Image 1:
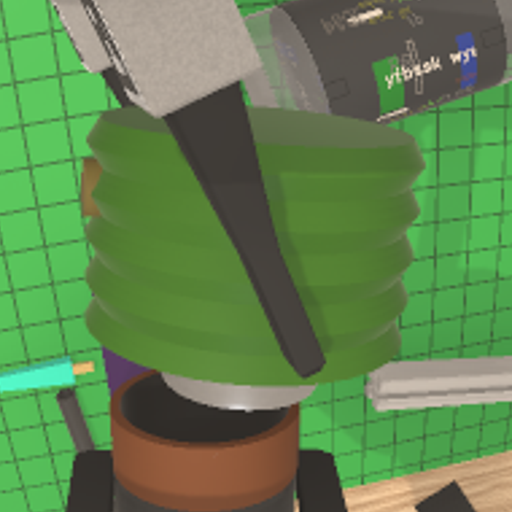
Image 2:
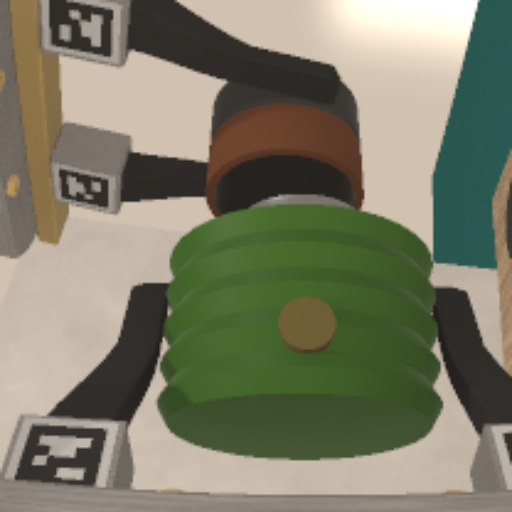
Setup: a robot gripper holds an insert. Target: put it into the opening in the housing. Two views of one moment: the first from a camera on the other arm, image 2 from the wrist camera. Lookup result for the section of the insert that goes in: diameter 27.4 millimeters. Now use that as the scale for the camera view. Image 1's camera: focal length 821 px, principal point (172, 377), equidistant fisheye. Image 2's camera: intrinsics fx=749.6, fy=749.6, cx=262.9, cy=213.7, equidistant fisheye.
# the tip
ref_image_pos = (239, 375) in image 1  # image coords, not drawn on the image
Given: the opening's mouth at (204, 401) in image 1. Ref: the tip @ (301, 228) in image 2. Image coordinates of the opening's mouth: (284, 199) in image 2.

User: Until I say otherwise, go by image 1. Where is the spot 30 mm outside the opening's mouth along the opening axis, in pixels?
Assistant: (203, 223)
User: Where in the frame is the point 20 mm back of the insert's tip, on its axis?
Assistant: (248, 261)
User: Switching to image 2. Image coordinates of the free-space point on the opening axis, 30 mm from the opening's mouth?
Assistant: (283, 336)
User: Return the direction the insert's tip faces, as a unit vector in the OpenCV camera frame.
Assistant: [0.03, -0.86, 0.51]
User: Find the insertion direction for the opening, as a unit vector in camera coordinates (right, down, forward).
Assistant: [0.02, -0.82, 0.57]
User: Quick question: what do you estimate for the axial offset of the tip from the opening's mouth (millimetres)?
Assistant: 2.4
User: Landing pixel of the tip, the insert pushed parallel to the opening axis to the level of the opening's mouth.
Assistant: (301, 218)
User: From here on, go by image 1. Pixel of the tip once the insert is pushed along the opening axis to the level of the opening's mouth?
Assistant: (238, 387)
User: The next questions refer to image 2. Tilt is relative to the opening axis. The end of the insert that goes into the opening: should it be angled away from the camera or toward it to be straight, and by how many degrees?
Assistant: Away from the camera, 4°
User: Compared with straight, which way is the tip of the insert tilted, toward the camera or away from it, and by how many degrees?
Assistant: Toward the camera, 4°
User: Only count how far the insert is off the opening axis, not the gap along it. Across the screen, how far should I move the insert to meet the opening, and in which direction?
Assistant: 3.4 mm to the left
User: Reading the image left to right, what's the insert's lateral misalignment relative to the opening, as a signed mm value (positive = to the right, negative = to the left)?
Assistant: +3.4 mm
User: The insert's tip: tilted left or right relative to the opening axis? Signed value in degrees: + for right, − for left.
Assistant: 1
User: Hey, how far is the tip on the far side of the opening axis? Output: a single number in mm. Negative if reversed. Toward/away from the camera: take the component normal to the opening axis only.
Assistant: 6.8
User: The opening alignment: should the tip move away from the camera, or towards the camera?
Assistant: Towards
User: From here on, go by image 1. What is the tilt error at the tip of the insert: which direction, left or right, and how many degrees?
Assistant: Left, 4°
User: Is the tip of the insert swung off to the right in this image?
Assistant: No.
